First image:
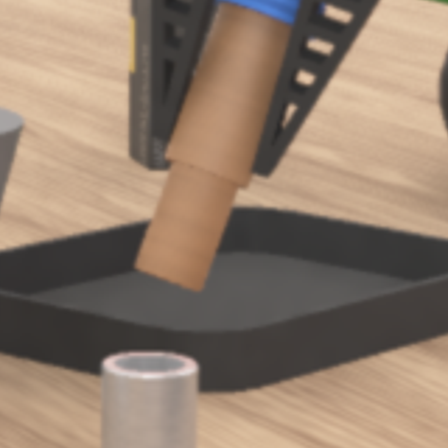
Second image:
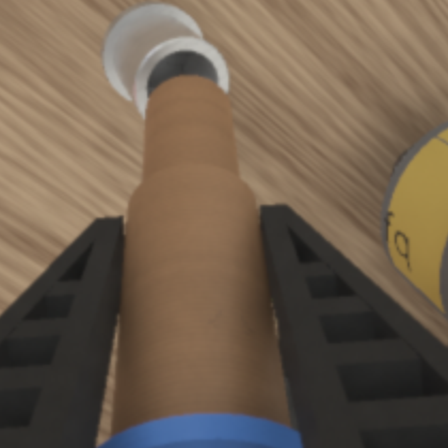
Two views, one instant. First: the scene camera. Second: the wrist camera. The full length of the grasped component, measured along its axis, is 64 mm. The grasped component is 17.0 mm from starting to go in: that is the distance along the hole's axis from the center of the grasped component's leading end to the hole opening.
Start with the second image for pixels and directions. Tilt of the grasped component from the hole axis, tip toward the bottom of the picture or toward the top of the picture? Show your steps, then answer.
Tip at (188, 108)
30 mm back along its center line: (194, 271)
If it were straight, that would be at (263, 197)
The difference has a component of 75.0 px toward the bottom of the picture
At about 7.97 px/mm, that's 75.0 / 7.97 = 9.4 mm
Its rear end leans asin(9.4 / 30) = 18° that way, so its tip points toward the top of the picture
=> Up

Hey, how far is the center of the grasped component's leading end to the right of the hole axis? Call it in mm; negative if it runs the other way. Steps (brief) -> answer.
Tip at (188, 108), hole at (183, 86)
Gap along the axis ≈ 17.0 mm
Pushed straight in, it lands at (161, 76)
Its miss has a component of 21.4 px left
Scale that way ≈ 5.34 px/mm
Offset = 21.4 / 5.34 = 4.0 mm
=> -4.0

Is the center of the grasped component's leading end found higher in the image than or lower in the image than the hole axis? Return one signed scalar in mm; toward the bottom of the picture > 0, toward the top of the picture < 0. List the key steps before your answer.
Tip at (188, 108), hole at (183, 86)
Gap along the axis ≈ 17.0 mm
Pushed straight in, it lands at (161, 76)
Its miss has a component of 11.8 px toward the top of the picture
Scale that way ≈ 5.26 px/mm
Offset = 11.8 / 5.26 = 2.2 mm
=> -2.2

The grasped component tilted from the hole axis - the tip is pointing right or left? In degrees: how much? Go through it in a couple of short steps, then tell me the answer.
Tip at (188, 108)
30 mm back along its center line: (194, 271)
If it were straight, that would be at (263, 197)
The difference has a component of 61.2 px left
At about 8.38 px/mm, that's 61.2 / 8.38 = 7.3 mm
Its rear end leans asin(7.3 / 30) = 14° that way, so its tip points right
=> 14° right
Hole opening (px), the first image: (149, 363)
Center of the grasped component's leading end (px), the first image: (167, 280)
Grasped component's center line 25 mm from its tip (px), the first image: (213, 153)
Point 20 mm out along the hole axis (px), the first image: (151, 260)
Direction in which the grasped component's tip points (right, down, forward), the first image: [-0.35, 0.93, 0.07]
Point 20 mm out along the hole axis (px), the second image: (218, 125)
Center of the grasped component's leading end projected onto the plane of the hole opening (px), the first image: (166, 368)

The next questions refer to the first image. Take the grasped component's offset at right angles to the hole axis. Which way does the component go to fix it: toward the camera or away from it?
Away from the camera, 3.4 mm.
